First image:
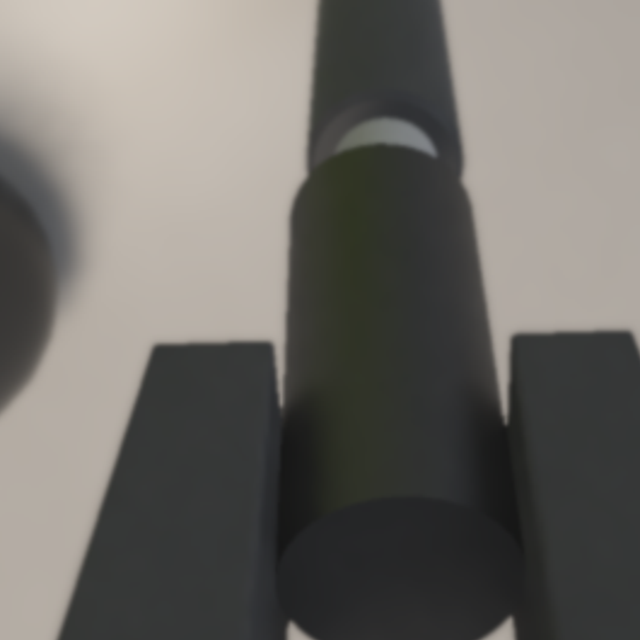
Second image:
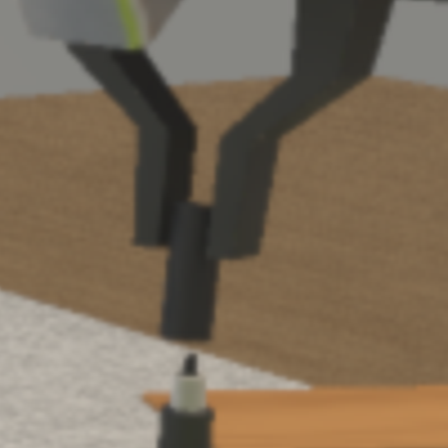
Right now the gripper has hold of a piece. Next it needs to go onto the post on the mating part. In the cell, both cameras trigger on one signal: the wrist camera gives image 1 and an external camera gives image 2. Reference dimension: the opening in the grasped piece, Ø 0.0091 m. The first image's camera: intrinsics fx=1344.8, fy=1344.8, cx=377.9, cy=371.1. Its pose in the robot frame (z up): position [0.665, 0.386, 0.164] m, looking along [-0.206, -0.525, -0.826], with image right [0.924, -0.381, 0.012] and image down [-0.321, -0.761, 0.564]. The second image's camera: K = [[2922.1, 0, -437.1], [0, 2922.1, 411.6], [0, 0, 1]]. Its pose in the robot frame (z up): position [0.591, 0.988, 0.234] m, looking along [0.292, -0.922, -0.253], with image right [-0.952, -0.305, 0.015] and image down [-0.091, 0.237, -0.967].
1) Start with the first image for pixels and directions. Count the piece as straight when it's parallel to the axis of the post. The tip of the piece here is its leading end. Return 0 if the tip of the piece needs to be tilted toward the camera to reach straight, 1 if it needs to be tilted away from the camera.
1

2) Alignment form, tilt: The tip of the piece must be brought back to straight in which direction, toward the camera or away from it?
The tip must be brought back 6° away from the camera.

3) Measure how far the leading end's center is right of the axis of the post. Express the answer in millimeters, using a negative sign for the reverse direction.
-0.4

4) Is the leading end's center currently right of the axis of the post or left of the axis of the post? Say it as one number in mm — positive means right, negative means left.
-0.4

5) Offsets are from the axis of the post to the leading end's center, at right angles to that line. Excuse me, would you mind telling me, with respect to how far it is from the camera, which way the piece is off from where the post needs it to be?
Too near the camera

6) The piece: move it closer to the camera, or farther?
Farther
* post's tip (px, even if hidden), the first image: (388, 246)
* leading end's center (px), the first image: (381, 220)
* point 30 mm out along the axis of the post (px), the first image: (398, 546)
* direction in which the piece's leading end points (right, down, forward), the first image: [-0.03, -0.65, 0.76]
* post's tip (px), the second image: (191, 353)
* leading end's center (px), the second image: (185, 339)
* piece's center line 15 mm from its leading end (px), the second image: (192, 271)
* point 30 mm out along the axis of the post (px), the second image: (200, 220)
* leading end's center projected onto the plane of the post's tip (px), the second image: (184, 357)
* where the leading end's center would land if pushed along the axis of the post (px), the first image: (380, 190)

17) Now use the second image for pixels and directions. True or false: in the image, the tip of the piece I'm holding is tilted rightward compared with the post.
False

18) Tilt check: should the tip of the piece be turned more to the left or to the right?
right
